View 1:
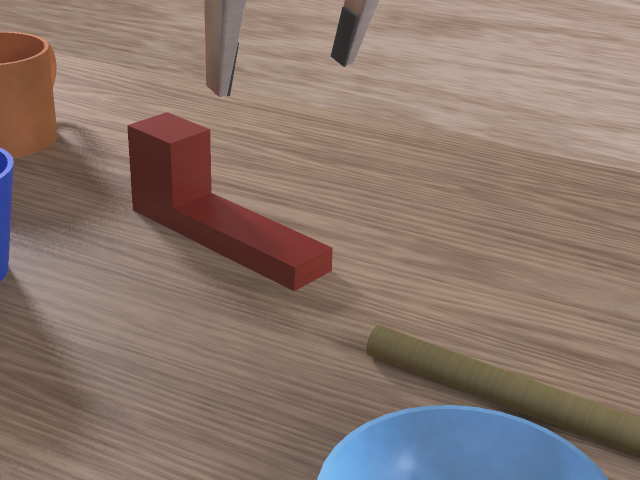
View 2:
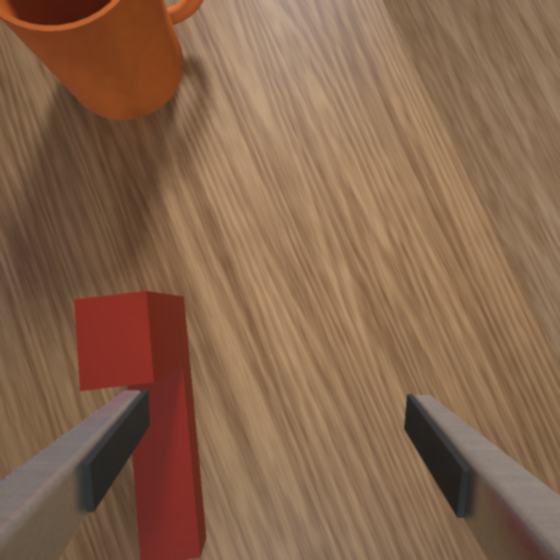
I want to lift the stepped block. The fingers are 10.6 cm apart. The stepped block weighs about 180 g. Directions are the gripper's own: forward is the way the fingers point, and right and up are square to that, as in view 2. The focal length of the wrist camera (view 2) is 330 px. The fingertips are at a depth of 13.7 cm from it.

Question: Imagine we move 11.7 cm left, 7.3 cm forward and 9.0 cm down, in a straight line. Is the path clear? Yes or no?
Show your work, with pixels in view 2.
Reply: Path of the gripper's tip: [277, 409] to [103, 468]
Height above the table: 9.6 cm to 0.2 cm
After 14.8 cm, a finger hits the stepped block at [193, 486].
Answer: No
